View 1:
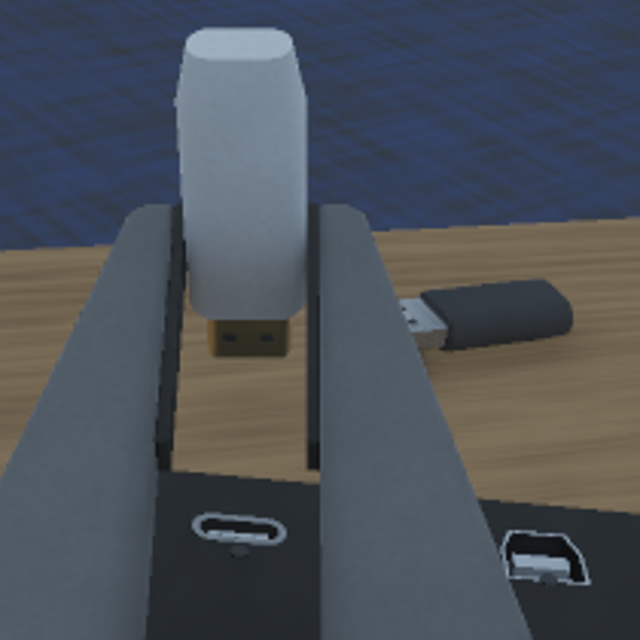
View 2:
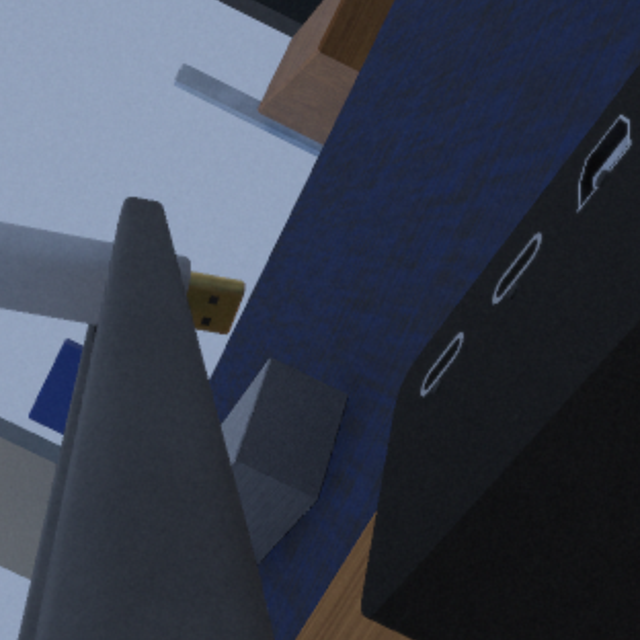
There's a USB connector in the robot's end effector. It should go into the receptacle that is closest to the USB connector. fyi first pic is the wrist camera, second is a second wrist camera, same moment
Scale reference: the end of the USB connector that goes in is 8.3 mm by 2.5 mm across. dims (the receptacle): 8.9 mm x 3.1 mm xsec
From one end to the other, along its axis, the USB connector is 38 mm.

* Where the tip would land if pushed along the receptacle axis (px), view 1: (221, 558)
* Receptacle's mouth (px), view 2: (442, 364)
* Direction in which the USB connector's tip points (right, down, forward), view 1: [0.00, 0.73, 0.69]
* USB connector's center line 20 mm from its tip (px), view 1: (244, 201)
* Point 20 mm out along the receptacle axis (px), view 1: (260, 378)
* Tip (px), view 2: (236, 308)
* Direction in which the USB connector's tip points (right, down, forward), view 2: [0.97, 0.18, 0.17]
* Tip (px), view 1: (249, 351)

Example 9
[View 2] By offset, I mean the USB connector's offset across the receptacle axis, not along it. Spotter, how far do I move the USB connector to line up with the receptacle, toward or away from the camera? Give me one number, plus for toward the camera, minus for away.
-3 mm

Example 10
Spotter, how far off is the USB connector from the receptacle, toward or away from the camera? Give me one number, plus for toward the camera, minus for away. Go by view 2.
+3 mm
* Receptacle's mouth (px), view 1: (239, 529)
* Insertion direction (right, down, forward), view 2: [0.90, 0.44, 0.06]
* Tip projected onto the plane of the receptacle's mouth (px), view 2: (430, 403)
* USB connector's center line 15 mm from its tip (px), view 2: (114, 286)
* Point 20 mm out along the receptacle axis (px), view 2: (298, 294)

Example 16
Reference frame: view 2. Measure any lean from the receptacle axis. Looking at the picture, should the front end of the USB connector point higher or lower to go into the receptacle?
lower

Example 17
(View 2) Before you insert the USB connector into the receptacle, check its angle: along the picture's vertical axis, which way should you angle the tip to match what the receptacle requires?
Down

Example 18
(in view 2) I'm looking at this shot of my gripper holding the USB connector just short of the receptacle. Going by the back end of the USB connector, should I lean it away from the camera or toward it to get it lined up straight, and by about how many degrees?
Away from the camera, 7°

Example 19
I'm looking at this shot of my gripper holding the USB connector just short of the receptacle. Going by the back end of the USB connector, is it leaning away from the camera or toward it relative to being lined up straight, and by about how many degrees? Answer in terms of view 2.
Toward the camera, 7°
